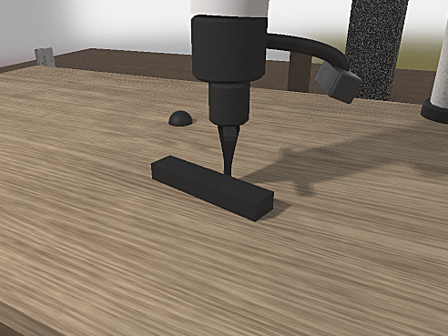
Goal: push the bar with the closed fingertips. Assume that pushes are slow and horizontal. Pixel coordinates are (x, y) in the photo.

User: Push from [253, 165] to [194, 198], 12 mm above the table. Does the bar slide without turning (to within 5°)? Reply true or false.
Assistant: false
